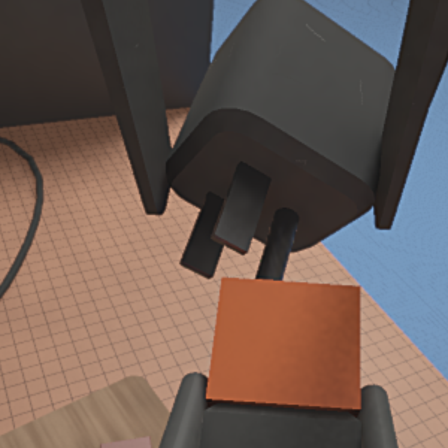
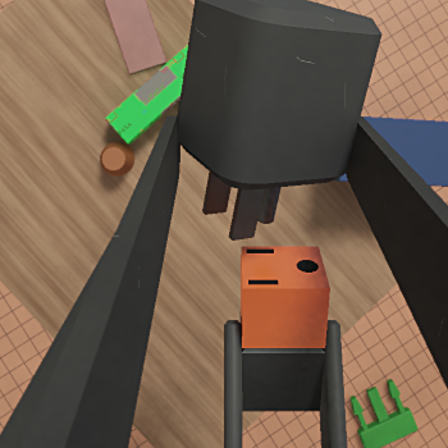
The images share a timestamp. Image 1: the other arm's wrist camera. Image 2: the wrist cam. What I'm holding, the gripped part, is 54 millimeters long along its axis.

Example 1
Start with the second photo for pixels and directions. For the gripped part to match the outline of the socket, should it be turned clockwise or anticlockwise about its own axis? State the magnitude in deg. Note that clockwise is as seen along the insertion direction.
Clockwise, 30.9°

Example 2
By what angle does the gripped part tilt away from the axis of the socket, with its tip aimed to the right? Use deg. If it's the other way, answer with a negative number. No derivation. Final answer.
-9.6

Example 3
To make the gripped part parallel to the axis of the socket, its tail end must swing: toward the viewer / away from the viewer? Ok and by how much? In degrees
Toward, 3.9°

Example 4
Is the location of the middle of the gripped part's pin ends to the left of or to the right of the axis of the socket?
Left

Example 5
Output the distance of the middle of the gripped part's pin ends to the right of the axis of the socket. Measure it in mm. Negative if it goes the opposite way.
-10

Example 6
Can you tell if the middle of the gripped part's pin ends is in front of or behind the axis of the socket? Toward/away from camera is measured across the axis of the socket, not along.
Behind

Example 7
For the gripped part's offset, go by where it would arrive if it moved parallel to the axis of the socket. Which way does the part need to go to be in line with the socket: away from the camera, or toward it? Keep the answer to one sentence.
It needs to go toward the camera.
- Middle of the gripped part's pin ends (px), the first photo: (237, 273)
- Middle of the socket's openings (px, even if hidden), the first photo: (289, 306)
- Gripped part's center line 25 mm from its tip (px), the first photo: (273, 163)
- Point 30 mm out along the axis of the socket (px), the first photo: (299, 151)
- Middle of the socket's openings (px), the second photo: (283, 266)
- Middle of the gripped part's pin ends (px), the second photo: (244, 223)
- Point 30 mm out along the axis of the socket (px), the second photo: (288, 151)
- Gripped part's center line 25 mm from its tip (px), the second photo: (264, 127)
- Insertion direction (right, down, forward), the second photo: [0.00, 0.92, 0.38]
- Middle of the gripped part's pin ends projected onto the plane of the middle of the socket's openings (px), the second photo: (244, 251)
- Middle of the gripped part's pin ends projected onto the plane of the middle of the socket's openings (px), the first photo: (232, 318)

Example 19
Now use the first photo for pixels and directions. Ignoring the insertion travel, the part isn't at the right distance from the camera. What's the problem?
It's too far from the camera.
